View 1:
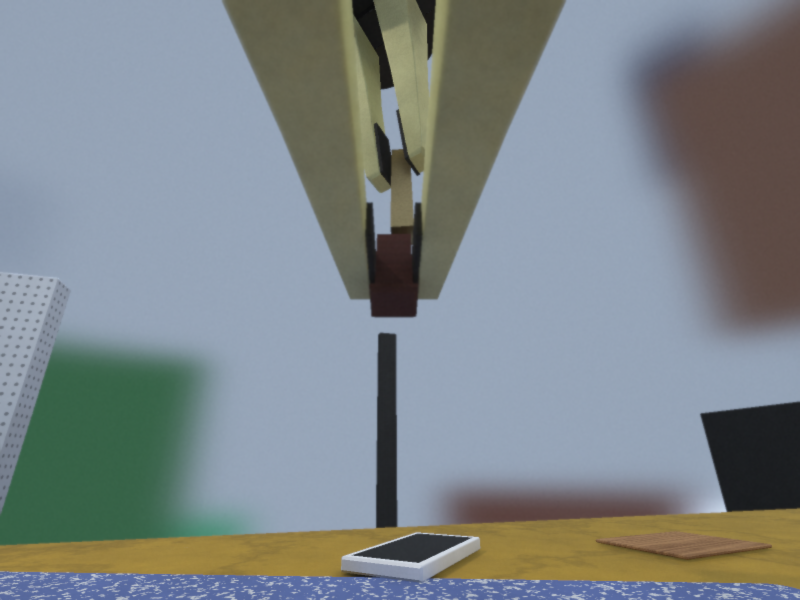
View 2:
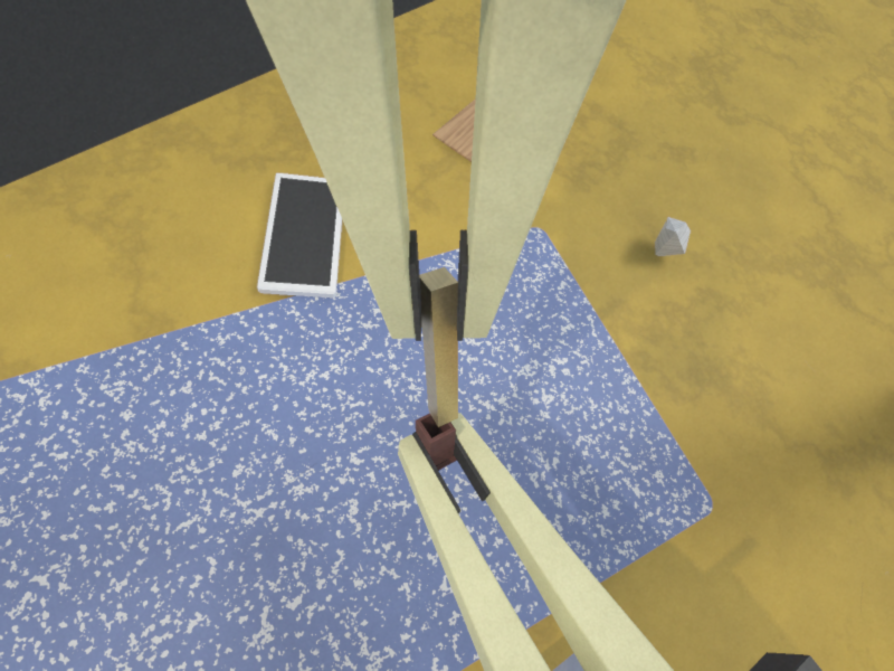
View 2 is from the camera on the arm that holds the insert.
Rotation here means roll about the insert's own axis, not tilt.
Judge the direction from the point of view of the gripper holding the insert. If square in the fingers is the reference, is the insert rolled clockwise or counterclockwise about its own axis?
Counterclockwise

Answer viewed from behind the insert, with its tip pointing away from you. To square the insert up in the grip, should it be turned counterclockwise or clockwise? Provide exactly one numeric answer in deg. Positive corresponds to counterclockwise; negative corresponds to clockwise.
-26
